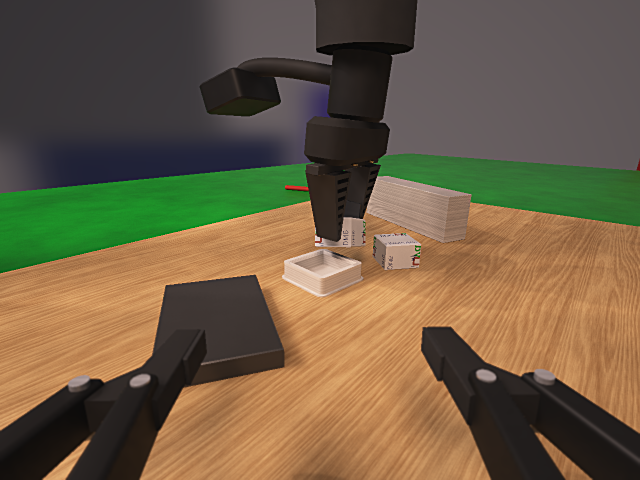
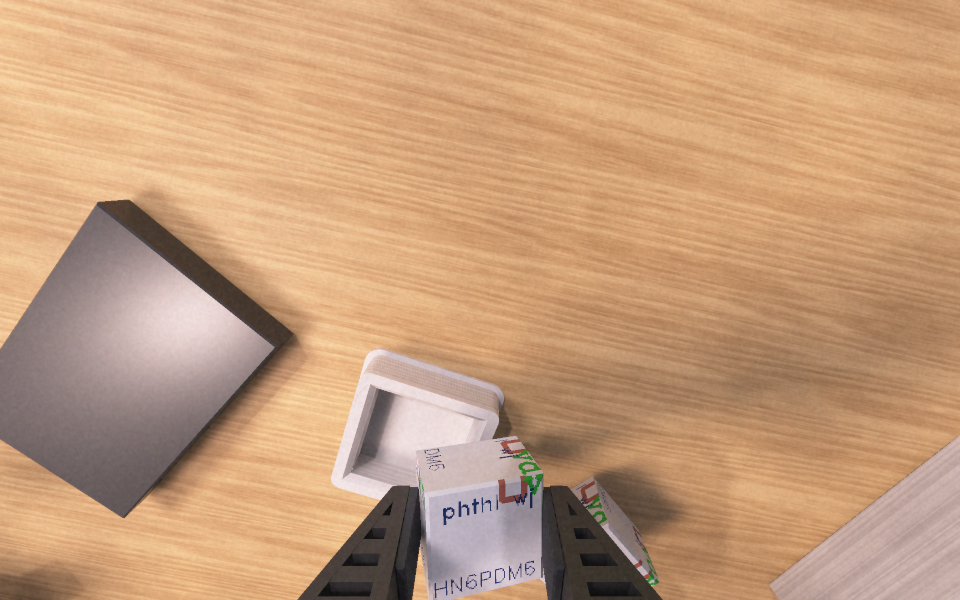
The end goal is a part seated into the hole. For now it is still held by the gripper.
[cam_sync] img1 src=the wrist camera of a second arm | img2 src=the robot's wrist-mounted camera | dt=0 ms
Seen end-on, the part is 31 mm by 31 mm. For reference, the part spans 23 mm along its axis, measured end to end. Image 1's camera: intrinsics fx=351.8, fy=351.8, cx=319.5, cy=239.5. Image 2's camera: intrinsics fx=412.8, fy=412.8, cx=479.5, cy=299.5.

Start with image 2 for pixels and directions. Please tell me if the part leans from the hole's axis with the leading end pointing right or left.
left
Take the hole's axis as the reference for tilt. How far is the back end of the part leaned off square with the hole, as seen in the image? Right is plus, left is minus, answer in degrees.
14.3°
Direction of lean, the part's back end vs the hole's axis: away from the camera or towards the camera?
towards
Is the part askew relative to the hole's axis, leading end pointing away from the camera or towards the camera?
away
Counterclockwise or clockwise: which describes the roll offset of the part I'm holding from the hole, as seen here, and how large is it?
Counterclockwise, 19.2°.
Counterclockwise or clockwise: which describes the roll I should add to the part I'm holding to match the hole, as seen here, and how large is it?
Clockwise, 19.2°.
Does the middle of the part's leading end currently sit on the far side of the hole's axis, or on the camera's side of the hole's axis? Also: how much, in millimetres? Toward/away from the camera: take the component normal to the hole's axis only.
far side, 4 mm
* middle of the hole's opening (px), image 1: (322, 261)
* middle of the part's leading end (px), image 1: (340, 246)
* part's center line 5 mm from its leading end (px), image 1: (340, 240)
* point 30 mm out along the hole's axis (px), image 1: (323, 225)
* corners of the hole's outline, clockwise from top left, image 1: (292, 261), (323, 251), (353, 262), (322, 274)
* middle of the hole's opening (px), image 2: (412, 451)
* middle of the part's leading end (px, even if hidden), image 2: (467, 488)
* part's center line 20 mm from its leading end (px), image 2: (485, 532)
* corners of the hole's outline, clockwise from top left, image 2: (375, 391), (479, 423), (446, 505), (348, 476)
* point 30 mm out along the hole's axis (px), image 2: (391, 527)
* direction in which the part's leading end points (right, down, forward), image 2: [-0.26, -0.14, 0.96]
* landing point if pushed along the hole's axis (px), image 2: (469, 470)
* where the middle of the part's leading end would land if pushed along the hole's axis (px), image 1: (340, 256)
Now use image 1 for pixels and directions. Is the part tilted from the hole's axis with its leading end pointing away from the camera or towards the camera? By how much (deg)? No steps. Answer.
towards, 18.3°
